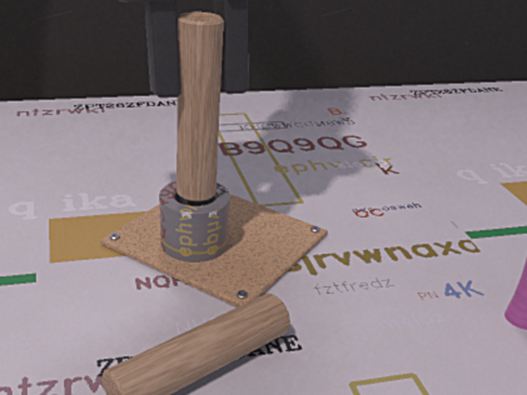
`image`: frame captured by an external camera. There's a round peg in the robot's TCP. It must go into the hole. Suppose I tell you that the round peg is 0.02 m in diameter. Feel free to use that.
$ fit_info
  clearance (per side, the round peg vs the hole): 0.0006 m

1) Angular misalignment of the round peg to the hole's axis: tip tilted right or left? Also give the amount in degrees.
Left, 0.5°

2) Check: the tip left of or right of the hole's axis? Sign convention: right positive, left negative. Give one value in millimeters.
+1

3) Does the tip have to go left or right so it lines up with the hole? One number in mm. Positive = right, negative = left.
-1

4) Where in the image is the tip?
[196, 192]

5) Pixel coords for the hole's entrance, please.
[195, 194]

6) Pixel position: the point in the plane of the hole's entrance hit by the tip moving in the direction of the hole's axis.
[196, 195]

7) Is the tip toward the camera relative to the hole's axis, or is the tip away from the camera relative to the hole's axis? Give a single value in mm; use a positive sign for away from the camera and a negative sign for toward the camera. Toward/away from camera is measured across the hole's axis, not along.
-1

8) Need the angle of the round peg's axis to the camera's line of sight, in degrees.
62.9°

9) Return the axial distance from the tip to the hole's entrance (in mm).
2 mm

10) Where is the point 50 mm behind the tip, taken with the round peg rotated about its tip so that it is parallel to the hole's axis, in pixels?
[197, 96]

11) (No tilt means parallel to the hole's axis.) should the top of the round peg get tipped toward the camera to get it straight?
yes
